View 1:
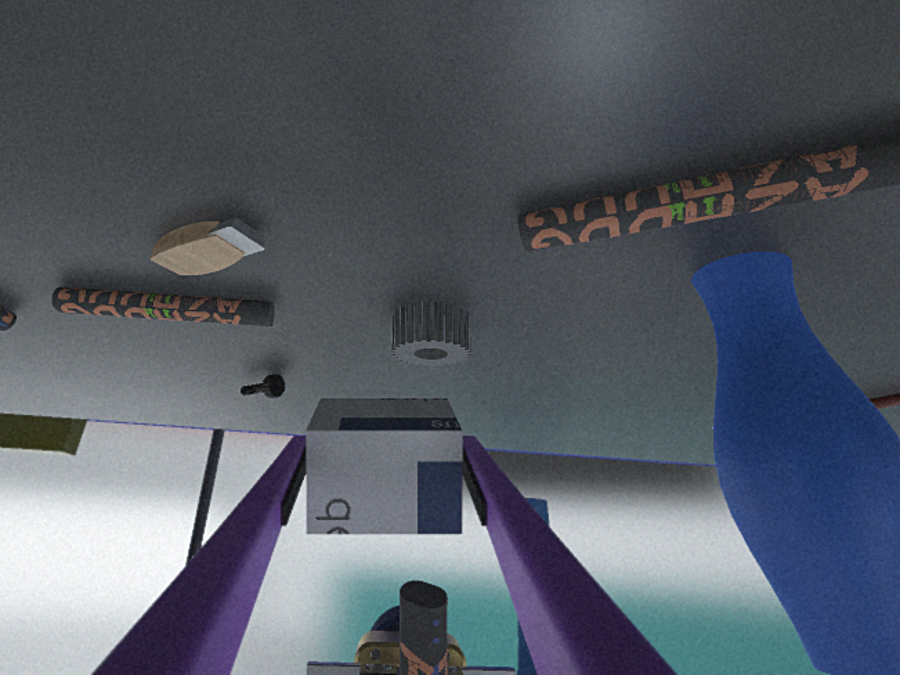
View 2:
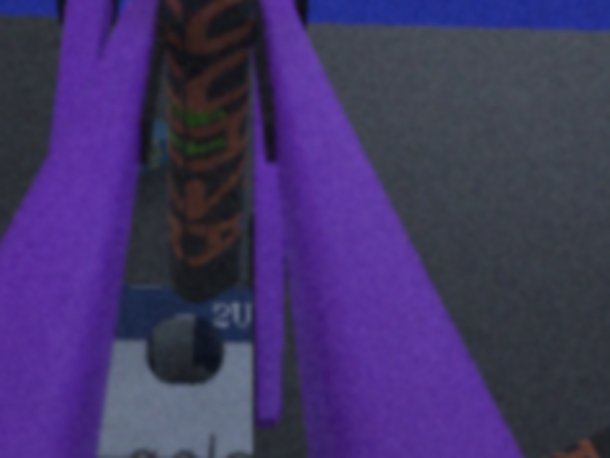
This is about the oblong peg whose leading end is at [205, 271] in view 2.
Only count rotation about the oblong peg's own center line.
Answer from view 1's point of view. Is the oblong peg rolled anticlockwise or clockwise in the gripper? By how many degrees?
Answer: Clockwise, 26.1 deg
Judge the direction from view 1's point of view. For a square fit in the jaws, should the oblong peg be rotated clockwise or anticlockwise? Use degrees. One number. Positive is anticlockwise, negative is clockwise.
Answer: 26.1
